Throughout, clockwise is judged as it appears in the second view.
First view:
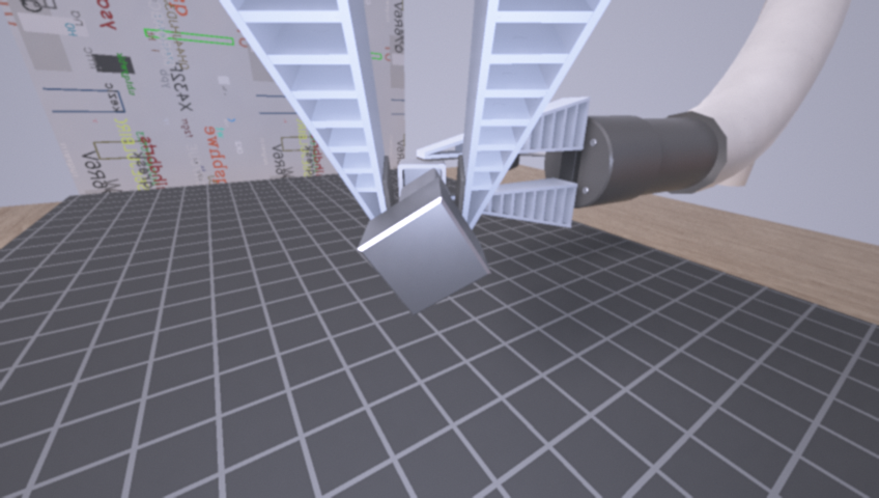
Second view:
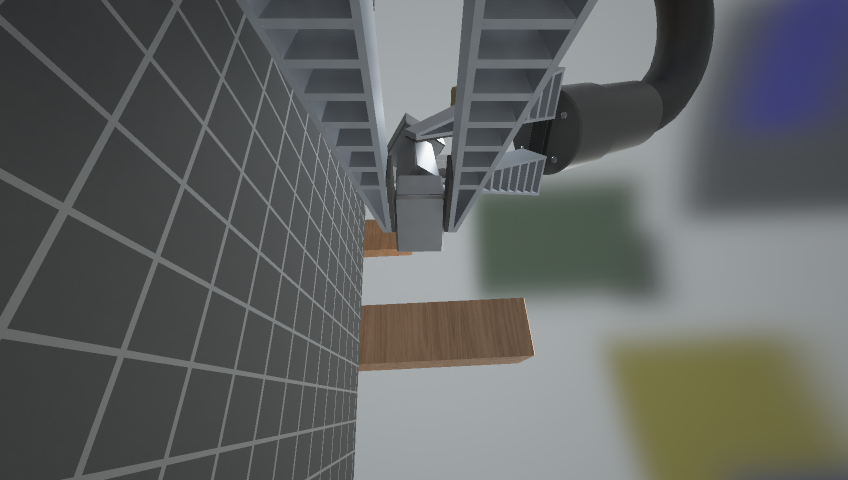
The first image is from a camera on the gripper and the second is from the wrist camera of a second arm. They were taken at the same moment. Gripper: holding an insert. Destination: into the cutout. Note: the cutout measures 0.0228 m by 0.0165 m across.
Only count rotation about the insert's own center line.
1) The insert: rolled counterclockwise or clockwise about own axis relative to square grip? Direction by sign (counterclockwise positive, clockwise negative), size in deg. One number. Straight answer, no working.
-32
